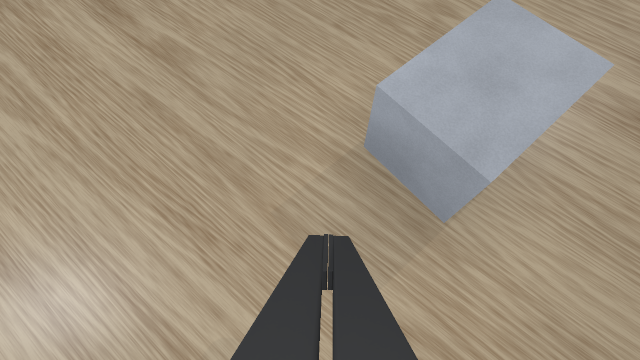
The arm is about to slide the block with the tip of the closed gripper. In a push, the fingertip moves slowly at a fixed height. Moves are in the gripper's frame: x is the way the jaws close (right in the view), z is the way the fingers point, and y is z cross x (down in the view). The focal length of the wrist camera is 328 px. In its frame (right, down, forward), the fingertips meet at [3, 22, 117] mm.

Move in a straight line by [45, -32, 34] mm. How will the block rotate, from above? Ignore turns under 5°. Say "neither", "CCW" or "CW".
neither

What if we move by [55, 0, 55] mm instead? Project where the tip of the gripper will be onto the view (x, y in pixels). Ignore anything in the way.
[439, 184]

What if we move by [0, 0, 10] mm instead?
[328, 228]
